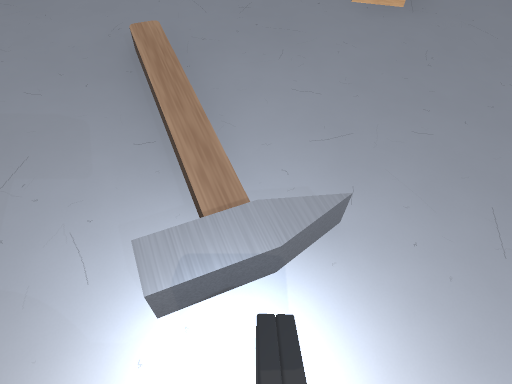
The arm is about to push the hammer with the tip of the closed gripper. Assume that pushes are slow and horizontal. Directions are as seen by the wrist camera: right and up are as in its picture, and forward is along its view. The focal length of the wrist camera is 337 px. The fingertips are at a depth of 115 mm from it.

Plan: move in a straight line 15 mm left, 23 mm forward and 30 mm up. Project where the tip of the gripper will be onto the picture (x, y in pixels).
(234, 232)

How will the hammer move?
It slides along with almost no turn.

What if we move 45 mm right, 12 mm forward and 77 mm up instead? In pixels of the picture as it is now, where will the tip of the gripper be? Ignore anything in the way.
(391, 113)

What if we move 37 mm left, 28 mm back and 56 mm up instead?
(138, 156)

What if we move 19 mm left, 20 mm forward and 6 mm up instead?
(225, 294)
